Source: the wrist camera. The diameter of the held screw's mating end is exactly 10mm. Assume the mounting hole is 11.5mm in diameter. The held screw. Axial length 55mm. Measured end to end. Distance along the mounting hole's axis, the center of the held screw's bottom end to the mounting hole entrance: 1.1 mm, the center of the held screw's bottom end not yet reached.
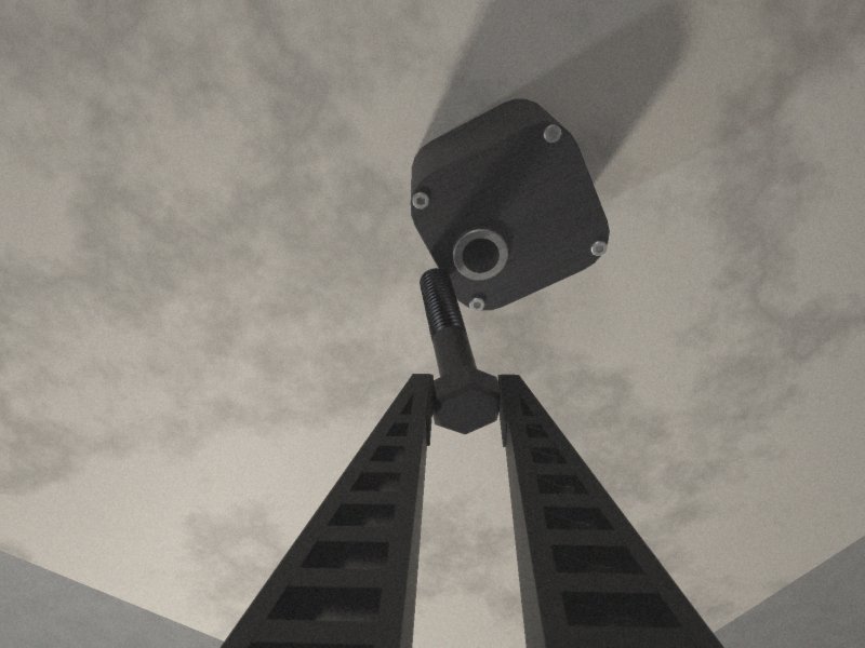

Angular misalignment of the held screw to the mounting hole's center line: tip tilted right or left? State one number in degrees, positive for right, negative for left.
-5

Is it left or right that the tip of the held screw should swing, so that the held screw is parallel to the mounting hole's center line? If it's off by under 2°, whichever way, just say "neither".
Right

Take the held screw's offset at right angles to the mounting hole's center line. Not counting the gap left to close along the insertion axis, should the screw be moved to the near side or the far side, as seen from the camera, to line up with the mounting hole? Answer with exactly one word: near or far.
near

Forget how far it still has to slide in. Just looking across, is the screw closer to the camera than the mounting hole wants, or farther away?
farther away

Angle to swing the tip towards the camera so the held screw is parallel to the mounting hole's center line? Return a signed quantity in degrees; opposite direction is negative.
-11

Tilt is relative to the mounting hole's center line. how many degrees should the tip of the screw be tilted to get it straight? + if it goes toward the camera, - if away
-11°

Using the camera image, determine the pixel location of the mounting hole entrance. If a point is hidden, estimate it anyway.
(480, 255)

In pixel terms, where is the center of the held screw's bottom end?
(434, 280)

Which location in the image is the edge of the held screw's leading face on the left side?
(419, 283)

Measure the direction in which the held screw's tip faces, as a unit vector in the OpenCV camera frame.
[-0.15, -0.62, 0.77]

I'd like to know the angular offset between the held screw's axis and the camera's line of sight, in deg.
36

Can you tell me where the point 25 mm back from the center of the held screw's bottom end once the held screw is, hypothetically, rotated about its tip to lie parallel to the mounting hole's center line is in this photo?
(437, 319)

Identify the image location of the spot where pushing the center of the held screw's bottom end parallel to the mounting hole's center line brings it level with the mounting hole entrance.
(434, 279)

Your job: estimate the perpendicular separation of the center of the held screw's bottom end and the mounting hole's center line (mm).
15.9
